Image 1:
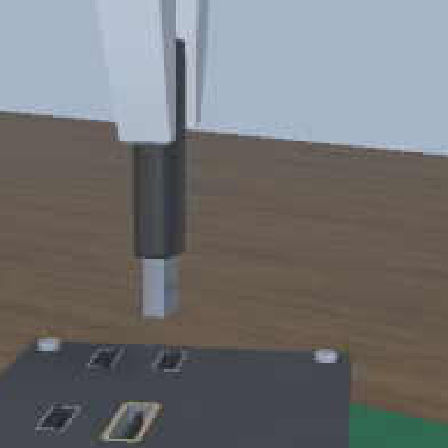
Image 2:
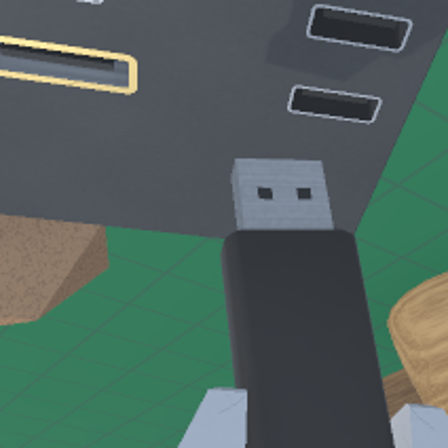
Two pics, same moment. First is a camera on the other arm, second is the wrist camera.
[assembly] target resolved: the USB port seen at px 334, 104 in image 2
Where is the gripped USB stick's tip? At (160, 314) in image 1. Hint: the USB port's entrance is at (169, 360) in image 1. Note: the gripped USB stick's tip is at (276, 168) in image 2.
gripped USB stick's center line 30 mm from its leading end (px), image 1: (159, 161)
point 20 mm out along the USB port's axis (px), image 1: (166, 269)
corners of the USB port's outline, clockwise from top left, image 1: (164, 352), (185, 352), (175, 369), (153, 369)
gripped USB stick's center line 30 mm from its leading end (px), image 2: (306, 369)
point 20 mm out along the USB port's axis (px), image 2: (335, 220)
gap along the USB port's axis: 13 mm
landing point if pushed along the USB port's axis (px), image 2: (277, 96)
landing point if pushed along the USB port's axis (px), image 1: (162, 372)
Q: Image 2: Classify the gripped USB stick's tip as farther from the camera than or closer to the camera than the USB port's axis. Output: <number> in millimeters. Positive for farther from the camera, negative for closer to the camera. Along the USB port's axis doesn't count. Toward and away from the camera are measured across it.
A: -1
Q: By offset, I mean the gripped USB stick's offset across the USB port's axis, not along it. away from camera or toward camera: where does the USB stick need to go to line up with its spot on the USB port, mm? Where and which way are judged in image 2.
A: away from camera, 1 mm
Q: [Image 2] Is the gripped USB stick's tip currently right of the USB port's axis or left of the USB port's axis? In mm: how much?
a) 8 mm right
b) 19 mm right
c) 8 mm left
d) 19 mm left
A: c
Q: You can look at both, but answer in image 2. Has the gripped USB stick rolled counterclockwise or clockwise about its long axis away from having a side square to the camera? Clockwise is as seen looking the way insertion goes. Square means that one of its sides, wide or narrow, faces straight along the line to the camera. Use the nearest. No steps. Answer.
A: clockwise
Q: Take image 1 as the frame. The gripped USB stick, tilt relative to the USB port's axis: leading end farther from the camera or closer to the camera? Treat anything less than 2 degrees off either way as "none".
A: closer
